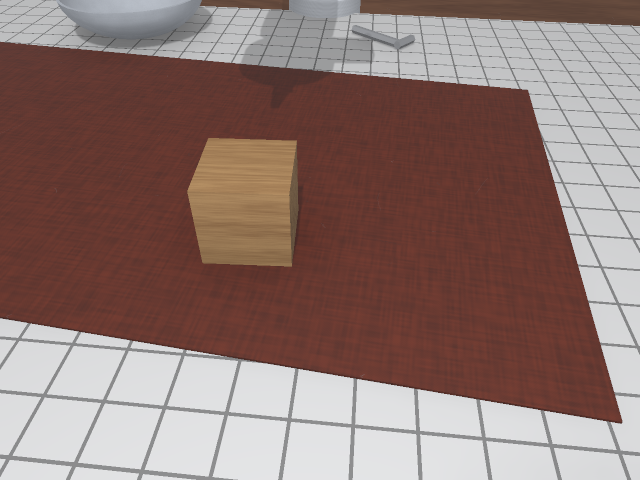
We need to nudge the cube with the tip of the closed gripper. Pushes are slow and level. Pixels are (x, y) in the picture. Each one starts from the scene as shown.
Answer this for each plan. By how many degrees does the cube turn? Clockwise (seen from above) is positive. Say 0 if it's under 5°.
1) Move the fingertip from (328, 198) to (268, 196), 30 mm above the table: 0
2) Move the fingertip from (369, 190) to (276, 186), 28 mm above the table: -7
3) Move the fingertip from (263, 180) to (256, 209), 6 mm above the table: 0
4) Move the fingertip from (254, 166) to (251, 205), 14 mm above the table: 0
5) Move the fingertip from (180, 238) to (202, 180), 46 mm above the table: 25
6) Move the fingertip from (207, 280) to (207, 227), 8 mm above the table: 46
